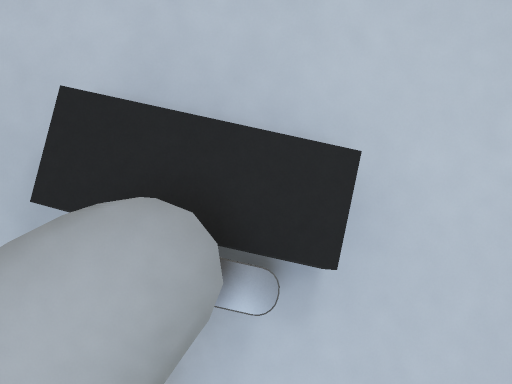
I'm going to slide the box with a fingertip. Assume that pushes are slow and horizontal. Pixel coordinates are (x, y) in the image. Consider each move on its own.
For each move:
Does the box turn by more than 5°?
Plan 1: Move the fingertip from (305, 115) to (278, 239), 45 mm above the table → Yes
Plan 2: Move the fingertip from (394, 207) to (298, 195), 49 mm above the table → No
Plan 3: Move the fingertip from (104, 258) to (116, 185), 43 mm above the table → Yes
